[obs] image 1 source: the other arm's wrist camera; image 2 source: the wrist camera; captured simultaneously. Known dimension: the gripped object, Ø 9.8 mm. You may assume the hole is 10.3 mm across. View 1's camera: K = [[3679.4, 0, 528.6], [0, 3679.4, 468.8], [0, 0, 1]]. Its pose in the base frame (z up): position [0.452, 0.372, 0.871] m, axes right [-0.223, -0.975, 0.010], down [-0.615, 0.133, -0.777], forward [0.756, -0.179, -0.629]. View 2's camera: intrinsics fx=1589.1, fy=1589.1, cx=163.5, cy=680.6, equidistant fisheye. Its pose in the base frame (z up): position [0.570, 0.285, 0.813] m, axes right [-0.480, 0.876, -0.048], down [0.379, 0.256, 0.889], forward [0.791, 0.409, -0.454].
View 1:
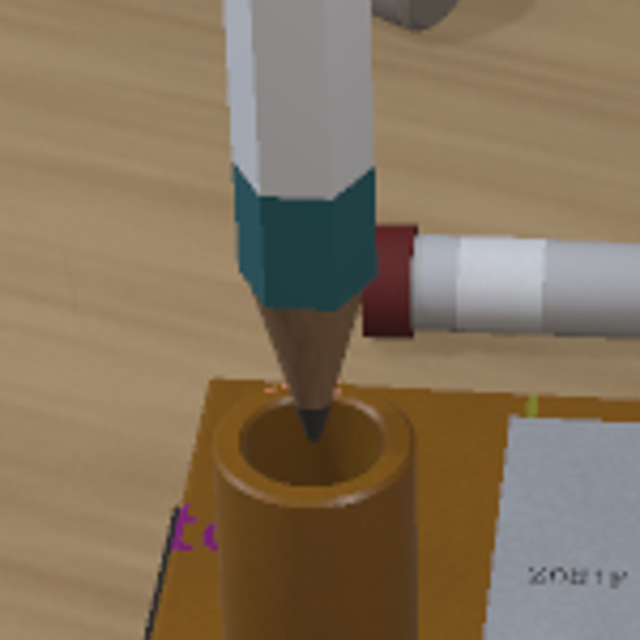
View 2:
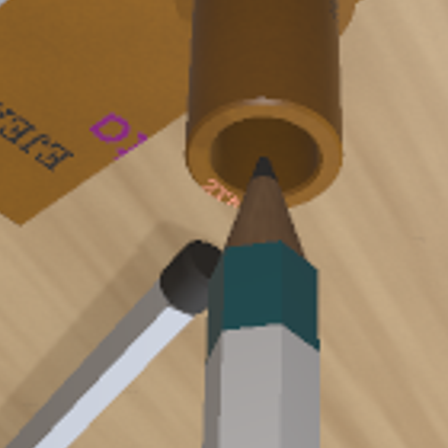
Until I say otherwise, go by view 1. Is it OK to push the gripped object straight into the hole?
Yes. It's lined up and straight, so push it straight in.
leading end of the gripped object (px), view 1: (314, 437)
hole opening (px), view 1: (314, 439)
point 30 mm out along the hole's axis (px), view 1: (302, 92)
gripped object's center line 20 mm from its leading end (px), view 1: (305, 211)
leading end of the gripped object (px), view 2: (263, 159)
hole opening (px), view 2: (263, 159)
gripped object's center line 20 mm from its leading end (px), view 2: (262, 321)
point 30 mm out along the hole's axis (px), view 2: (260, 412)
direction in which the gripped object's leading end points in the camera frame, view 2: [0.04, -0.89, 0.45]
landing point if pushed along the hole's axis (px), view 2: (263, 158)
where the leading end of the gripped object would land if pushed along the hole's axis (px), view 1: (314, 439)
